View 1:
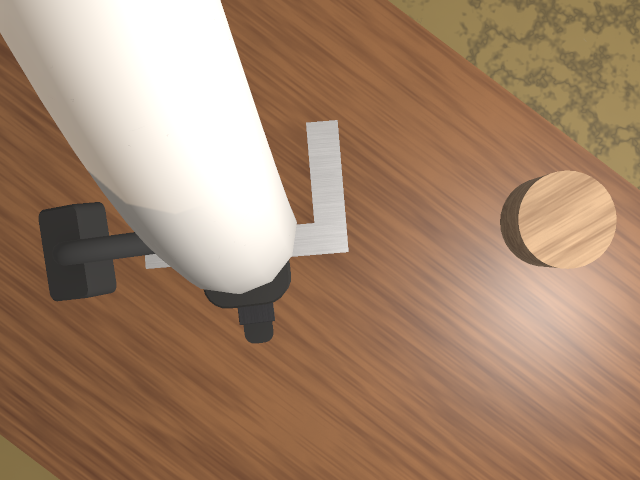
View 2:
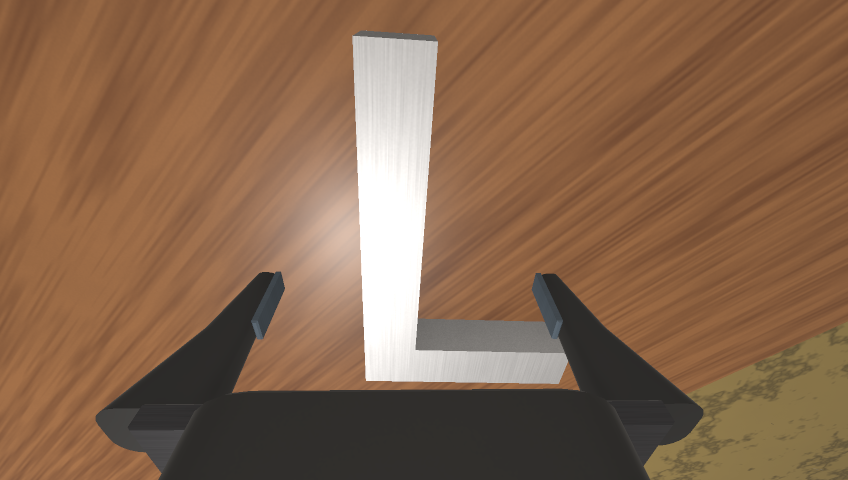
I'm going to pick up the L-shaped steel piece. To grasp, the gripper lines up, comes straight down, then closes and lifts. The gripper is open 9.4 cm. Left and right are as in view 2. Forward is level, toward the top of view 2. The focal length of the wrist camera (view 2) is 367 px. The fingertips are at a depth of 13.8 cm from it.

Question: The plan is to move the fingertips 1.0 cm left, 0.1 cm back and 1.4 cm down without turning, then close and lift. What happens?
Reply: It's held firmly, and lifts cleanly.

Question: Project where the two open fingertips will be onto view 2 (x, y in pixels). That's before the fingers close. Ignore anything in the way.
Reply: [268, 260] and [498, 261]

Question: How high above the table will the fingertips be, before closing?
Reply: 1.0 cm

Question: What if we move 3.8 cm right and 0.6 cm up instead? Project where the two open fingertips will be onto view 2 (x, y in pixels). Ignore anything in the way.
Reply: [384, 288] and [638, 288]
